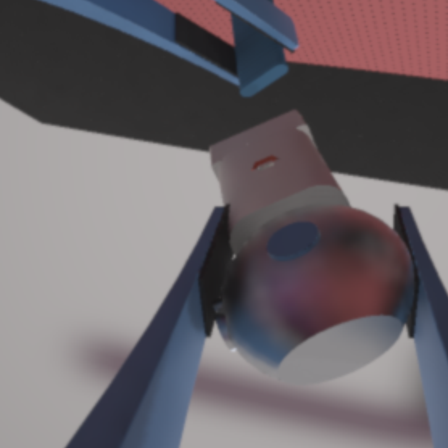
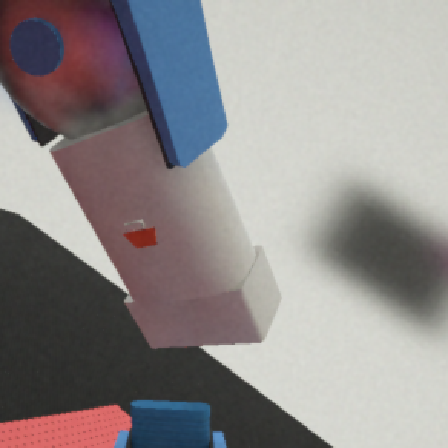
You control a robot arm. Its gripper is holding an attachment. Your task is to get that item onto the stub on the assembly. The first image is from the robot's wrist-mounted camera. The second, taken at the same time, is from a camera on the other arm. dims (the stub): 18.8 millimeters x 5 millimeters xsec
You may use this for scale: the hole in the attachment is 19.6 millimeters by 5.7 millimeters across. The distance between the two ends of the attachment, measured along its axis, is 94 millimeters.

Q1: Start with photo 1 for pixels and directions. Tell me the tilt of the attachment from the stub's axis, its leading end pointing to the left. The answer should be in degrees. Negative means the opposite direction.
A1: 5
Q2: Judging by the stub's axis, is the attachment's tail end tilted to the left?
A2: no
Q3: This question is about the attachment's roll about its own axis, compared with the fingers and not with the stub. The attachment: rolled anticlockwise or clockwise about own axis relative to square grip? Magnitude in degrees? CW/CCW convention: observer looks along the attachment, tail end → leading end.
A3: 20° anticlockwise
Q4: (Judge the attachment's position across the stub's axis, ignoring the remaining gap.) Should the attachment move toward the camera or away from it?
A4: toward
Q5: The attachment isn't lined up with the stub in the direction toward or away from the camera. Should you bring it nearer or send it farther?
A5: Nearer
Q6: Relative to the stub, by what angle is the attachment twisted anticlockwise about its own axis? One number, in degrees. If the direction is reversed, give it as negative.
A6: -23
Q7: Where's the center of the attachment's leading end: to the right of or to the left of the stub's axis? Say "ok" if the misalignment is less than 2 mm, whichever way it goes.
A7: left
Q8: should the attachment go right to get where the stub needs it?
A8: yes
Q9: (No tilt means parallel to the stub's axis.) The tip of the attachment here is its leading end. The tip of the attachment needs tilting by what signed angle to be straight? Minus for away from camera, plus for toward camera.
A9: +32°
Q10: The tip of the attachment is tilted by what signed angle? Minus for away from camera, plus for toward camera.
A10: -32°
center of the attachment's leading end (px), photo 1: (262, 149)
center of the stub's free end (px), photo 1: (263, 81)
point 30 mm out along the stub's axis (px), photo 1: (277, 157)
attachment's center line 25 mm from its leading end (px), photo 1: (274, 183)
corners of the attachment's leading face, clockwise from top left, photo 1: (207, 146), (296, 108), (314, 152), (228, 190)
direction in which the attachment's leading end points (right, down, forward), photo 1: [-0.24, -0.36, 0.90]
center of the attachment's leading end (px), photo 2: (215, 323)
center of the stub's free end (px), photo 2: (170, 405)
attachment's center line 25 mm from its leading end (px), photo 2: (172, 234)
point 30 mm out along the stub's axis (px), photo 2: (171, 277)
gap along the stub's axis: 18.6 mm
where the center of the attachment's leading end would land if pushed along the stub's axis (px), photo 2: (213, 396)
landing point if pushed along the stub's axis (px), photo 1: (255, 105)
